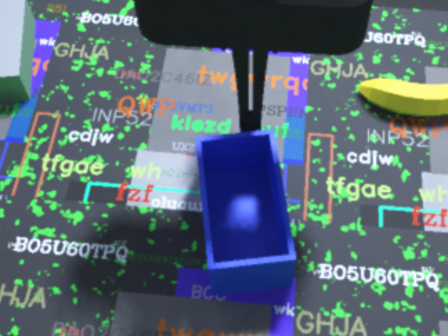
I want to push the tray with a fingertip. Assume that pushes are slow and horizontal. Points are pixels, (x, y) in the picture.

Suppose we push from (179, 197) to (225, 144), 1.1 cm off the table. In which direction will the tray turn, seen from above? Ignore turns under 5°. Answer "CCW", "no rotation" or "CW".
CW
